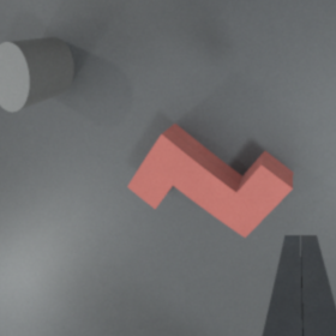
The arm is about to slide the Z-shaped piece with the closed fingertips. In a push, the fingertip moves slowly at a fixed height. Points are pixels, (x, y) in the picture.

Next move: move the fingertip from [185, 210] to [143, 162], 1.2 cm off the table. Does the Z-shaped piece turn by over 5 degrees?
Yes.
